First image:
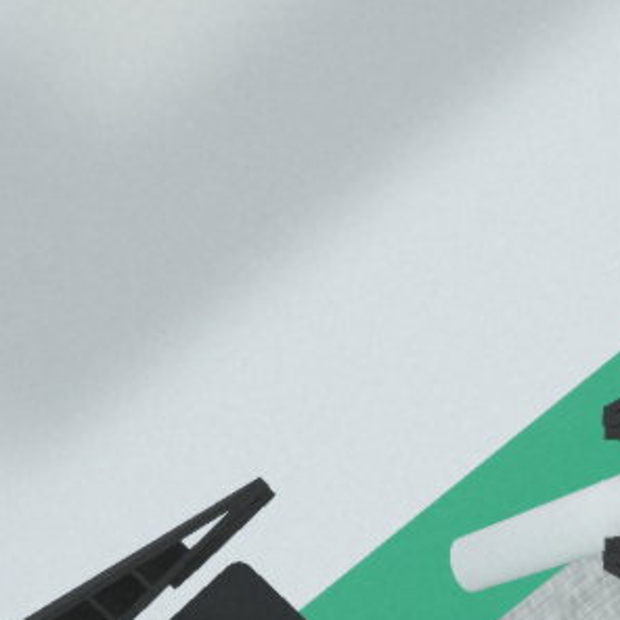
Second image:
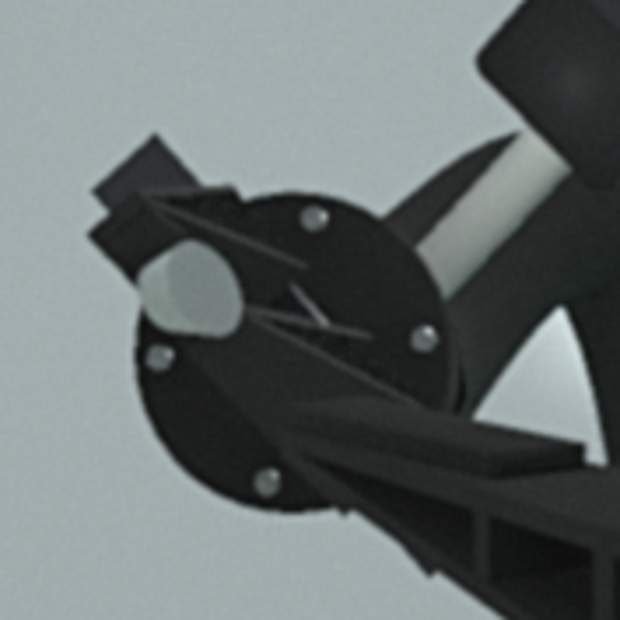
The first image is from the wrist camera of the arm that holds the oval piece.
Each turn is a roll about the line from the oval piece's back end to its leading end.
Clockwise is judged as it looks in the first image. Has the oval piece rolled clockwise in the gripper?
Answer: No
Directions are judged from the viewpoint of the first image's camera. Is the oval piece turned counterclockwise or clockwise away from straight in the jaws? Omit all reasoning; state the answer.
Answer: Counterclockwise
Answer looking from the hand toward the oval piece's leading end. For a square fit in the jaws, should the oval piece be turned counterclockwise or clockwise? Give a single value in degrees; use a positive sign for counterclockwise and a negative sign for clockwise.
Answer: -11
